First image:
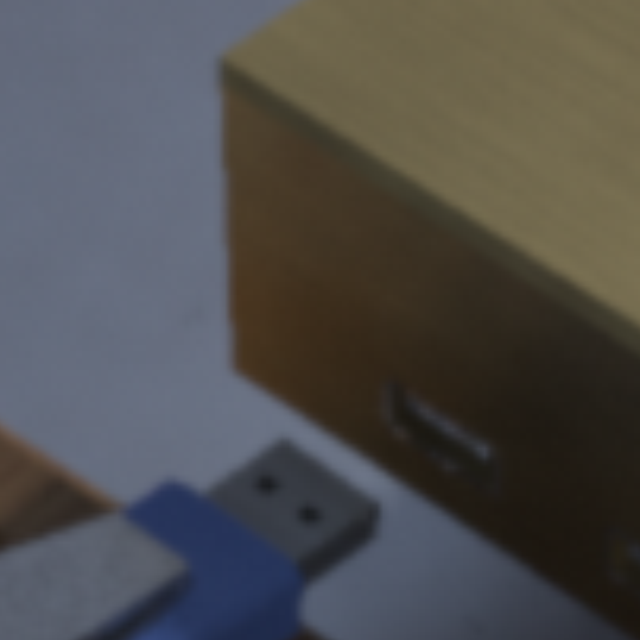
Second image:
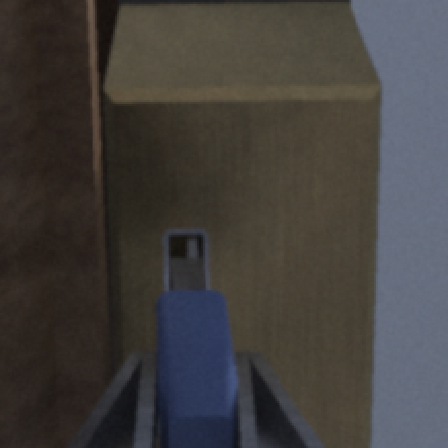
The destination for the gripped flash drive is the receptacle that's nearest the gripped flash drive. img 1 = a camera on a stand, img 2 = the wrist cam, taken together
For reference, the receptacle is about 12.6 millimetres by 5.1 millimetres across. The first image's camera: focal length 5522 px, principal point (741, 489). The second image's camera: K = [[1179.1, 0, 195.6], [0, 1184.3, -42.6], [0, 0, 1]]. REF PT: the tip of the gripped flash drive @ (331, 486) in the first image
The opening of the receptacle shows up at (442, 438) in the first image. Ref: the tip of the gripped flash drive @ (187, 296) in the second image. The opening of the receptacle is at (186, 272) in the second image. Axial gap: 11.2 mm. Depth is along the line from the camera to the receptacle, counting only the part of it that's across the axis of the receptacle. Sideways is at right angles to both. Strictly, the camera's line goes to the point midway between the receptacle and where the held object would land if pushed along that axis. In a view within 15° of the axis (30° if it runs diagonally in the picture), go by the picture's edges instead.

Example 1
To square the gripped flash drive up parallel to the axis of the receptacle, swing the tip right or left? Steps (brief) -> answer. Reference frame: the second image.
Tip at (187, 296)
30 mm back along its center line: (198, 441)
If it were straight, that would be at (185, 442)
The difference has a component of 13.0 px right
At about 8.85 px/mm, that's 13.0 / 8.85 = 1.5 mm
Its rear end leans asin(1.5 / 30) = 3° that way, so its tip points left
Final answer: right
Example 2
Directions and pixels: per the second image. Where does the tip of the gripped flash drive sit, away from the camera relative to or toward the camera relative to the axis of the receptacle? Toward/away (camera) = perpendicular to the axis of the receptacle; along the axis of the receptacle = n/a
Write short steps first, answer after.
The second image: tip at (187, 296), receptacle at (186, 272)
The first image: tip at (331, 486), receptacle at (442, 438)
Let g be the gap along the axis, d the offset away from the second image's camera, and s the offset to the right in the second image
s ≈ 0.1 mm
In the second image it looks 3.2 mm out along the axis: 0.51 g + 0.86 d = 3.2
In the first image it looks 10.4 mm out along the axis: 0.86 g - 0.27 d - 0.43 s = 10.4
Solving: g = 11.2 mm, d = -2.9 mm
Final answer: toward
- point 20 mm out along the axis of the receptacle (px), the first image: (286, 556)
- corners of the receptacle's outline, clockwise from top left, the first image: (390, 384), (493, 452), (493, 491), (391, 423)
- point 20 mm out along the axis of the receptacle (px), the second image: (185, 353)
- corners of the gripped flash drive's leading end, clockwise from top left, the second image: (170, 257), (203, 256), (203, 334), (171, 335)
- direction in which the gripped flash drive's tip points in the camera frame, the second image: [-0.05, -0.27, 0.96]
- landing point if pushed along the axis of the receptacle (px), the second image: (187, 254)
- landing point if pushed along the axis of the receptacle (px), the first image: (418, 420)
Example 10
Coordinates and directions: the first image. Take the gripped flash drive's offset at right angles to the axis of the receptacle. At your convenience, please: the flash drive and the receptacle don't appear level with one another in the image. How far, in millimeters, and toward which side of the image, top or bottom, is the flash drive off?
Toward the top, 2.6 mm
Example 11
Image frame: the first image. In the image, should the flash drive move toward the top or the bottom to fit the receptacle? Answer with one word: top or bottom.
bottom
